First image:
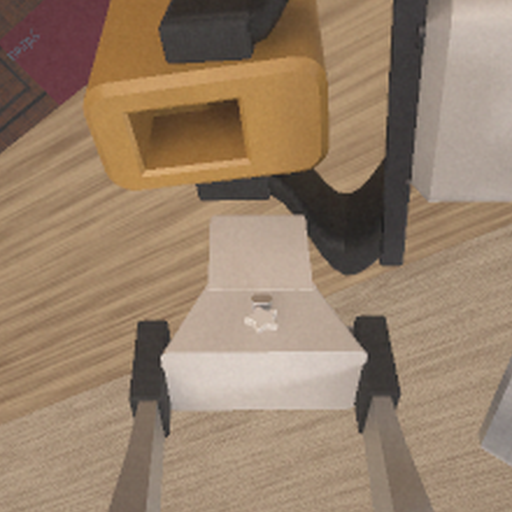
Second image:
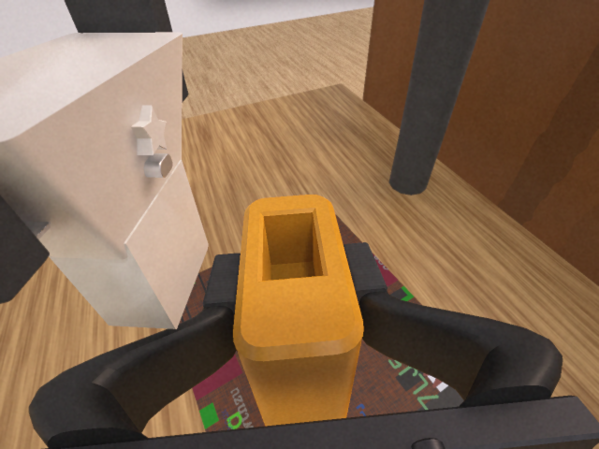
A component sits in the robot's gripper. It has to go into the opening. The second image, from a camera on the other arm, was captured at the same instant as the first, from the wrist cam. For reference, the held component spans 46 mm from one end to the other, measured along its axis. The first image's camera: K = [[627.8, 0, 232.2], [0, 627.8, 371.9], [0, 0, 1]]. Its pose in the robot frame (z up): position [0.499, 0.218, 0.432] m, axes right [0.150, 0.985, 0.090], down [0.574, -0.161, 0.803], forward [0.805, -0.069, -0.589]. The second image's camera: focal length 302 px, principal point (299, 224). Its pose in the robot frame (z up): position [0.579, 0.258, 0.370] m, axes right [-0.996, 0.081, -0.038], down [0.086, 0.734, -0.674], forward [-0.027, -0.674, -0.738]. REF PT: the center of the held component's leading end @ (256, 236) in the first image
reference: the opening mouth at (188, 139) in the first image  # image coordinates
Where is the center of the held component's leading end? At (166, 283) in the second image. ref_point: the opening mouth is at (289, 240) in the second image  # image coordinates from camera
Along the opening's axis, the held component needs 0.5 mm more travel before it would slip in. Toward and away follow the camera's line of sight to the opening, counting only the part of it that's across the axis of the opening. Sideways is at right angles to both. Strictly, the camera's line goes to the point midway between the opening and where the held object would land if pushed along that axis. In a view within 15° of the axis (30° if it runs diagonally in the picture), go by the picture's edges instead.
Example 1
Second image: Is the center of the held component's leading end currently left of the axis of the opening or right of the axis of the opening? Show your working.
Tip at (166, 283), opening at (289, 240)
Gap along the axis ≈ 0.5 mm
Pushed straight in, it lands at (166, 284)
Its miss has a component of 130.2 px left
Scale that way ≈ 4.13 px/mm
Offset = 130.2 / 4.13 = 31.5 mm
So: Left

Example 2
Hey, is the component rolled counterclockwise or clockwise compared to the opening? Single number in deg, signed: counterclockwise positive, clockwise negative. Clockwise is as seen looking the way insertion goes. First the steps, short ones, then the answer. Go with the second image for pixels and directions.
Across its tip, its midline runs from (138, 282) to (193, 284)
Matched to the opening, that would run from (137, 285) to (194, 281)
So it's rolled about 8° clockwise
So: -8

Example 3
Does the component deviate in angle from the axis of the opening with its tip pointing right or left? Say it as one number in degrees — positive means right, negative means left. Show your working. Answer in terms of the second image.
Tip at (166, 283)
30 mm back along its center line: (109, 174)
If it were straight, that would be at (106, 172)
The difference has a component of 3.7 px right
At about 6.68 px/mm, that's 3.7 / 6.68 = 0.6 mm
Its rear end leans asin(0.6 / 30) = 1° that way, so its tip points left
So: -1

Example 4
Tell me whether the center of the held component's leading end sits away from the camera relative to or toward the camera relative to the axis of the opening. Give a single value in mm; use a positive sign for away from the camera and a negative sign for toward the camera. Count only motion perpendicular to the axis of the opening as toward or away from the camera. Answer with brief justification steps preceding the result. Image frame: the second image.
The second image: tip at (166, 283), opening at (289, 240)
The first image: tip at (256, 236), opening at (188, 139)
Let g be the gap along the axis, d the offset away from the second image's camera, and s the offset to the right in the second image
s ≈ -31.6 mm
In the second image it looks -7.6 mm out along the axis: 0.71 g + 0.67 d + 0.19 s = -7.6
In the first image it looks 19.4 mm across the axis (right is positive): -0.84 d - 0.54 s = 19.4
Solving: g = 0.4 mm, d = -2.8 mm
So: -2.8

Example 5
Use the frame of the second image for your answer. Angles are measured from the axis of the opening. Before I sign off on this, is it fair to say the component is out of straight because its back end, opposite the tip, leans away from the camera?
No

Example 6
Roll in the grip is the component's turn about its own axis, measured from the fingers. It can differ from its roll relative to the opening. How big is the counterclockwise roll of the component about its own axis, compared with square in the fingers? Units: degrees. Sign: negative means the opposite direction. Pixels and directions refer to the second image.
-1

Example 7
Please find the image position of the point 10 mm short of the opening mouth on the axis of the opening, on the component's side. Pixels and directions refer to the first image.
(186, 167)

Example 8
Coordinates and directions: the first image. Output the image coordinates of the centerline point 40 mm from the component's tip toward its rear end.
(261, 358)

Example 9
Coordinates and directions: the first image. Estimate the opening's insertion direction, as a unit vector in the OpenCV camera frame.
[0.01, -0.81, 0.58]

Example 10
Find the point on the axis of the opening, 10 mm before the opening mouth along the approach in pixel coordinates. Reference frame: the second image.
(287, 210)

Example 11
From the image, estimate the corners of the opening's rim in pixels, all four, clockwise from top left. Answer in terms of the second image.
(263, 213), (312, 209), (323, 272), (261, 278)

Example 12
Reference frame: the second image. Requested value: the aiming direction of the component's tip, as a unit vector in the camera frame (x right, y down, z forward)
[0.01, 0.73, 0.68]

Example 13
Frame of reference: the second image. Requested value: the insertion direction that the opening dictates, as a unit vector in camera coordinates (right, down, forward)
[0.04, 0.75, 0.66]

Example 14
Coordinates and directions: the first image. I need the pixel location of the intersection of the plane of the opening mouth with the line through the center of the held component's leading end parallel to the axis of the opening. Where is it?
(256, 234)
